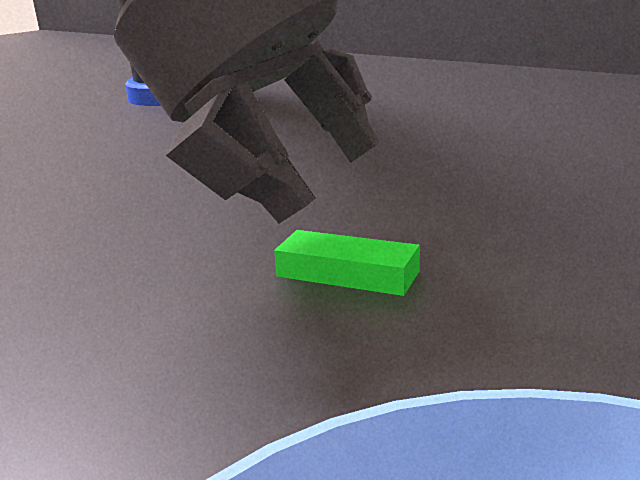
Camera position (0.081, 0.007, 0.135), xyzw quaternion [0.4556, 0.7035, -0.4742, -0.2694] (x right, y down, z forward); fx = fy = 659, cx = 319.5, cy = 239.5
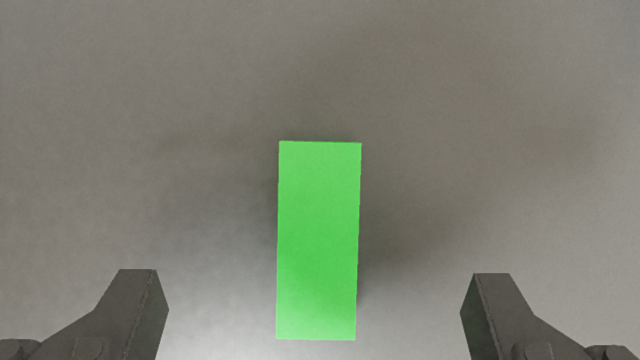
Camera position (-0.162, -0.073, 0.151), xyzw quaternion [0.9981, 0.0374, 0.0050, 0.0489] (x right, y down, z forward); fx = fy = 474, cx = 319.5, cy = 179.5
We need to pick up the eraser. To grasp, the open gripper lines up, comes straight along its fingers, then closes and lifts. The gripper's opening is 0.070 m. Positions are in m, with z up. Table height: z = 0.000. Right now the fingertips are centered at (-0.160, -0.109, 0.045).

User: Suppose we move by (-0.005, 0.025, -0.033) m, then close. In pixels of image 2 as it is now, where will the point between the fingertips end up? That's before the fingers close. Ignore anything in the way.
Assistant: (304, 171)

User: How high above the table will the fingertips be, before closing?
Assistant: 0.012 m

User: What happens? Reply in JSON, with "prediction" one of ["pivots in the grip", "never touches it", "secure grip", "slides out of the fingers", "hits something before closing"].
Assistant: {"prediction": "secure grip"}

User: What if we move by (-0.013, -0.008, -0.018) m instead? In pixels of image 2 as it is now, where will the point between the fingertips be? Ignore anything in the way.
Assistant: (264, 294)

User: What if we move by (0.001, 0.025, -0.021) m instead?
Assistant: (326, 178)
